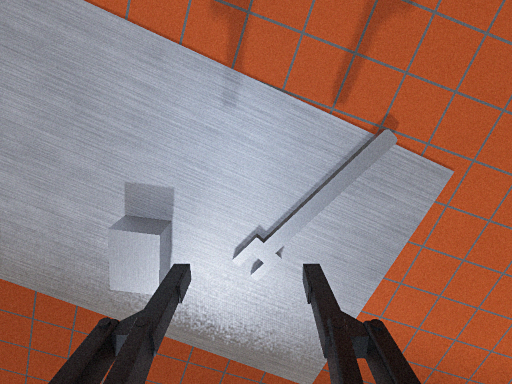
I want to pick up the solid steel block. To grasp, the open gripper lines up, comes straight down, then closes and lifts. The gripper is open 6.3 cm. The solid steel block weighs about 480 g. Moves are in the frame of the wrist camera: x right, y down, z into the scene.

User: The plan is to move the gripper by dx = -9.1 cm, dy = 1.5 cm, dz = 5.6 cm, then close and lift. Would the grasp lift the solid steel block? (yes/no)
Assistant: no

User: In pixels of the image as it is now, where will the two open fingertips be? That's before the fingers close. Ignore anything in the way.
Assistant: (91, 269) and (171, 269)

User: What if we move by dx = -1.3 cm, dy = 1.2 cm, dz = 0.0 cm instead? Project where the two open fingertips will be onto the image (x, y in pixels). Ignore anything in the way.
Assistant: (168, 292) and (279, 293)

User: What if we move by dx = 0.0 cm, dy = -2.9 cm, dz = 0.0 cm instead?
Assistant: (191, 221) and (302, 220)

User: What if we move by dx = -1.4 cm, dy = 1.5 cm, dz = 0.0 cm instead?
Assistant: (167, 297) and (278, 297)
